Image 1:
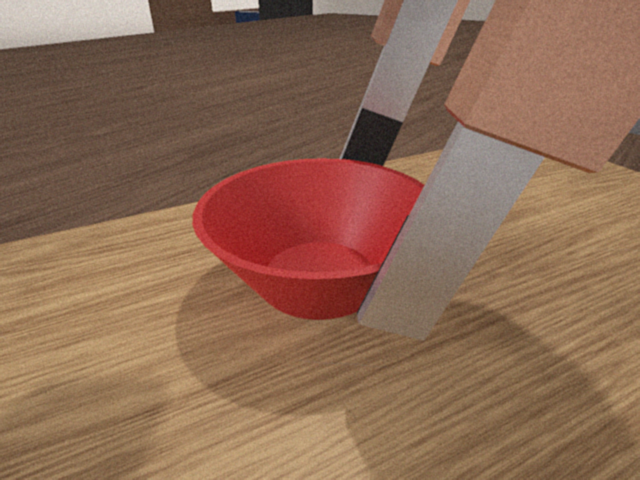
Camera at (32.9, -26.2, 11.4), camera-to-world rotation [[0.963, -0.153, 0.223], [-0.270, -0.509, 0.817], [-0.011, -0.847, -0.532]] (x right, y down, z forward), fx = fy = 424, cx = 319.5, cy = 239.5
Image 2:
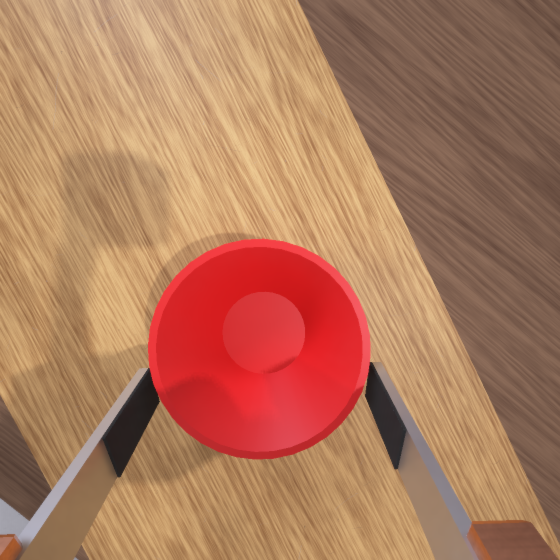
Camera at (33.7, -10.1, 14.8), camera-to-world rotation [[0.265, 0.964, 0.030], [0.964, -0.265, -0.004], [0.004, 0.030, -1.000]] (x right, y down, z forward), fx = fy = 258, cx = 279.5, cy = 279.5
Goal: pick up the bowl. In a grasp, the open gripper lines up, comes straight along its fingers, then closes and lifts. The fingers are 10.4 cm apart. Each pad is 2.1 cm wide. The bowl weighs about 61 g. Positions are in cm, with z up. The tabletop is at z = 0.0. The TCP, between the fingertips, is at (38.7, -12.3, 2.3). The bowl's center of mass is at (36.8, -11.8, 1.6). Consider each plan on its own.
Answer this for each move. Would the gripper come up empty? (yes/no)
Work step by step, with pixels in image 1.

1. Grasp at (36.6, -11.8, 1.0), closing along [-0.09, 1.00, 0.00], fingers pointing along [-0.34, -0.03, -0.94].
Open fingertips: (280, 207) and (368, 343)
Their height above the table: 1.0 cm
Way in: clear.
The fingers overlap it by 3.2 cm from their tips.
Width at the pads: 9.6 cm
Once gripped, the pads press on it head-on.
Weight: about 61 g
Center of mass: (319, 247)
The pads can hold that.
Answer: no

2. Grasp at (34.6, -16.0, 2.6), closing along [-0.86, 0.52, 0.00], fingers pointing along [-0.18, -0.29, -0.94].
Open fingertips: (143, 276) and (455, 331)
Their height above the table: 2.6 cm
Way in: clear.
The fingers overlap it by 1.5 cm from their tips.
They meet a corner or a slope.
That's too steep for friction to hold.
Answer: yes

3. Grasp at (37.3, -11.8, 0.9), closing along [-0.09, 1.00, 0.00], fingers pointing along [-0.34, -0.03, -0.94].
Open fingertips: (292, 208) and (387, 342)
Their height above the table: 0.9 cm
Way in: clear.
The fingers overlap it by 3.4 cm from their tips.
Width at the pads: 9.5 cm
Once gripped, the pads press on it about 10° from head-on.
Weight: about 61 g
Center of mass: (319, 247)
The pads can hold that.
Answer: no

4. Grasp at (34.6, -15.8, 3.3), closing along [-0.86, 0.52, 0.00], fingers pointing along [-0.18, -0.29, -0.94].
Open fingertips: (140, 258) and (458, 311)
Their height above the table: 3.3 cm
Way in: clear.
The fingers overlap it by 0.8 cm from their tips.
They meet a corner or a slope.
That's too steep for friction to hold.
Answer: yes

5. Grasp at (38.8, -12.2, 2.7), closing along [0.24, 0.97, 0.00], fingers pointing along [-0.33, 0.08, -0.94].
Open fingertips: (356, 172) and (391, 307)
Their height above the table: 2.7 cm
Way in: clear.
The fingers overlap it by 1.4 cm from their tips.
Width at the pads: 9.2 cm
Once gripped, the pads press on it about 5° from head-on.
Weight: about 61 g
Center of mass: (319, 247)
The pads can hold that.
Answer: no

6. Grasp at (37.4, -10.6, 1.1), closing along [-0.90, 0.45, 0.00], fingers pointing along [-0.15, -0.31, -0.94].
Open fingertips: (217, 230) and (443, 251)
Their height above the table: 1.1 cm
Way in: clear.
The fingers overlap it by 3.1 cm from their tips.
Width at the pads: 9.3 cm
Once gripped, the pads press on it about 10° from head-on.
Weight: about 61 g
Center of mass: (319, 247)
The pads can hold that.
Answer: no
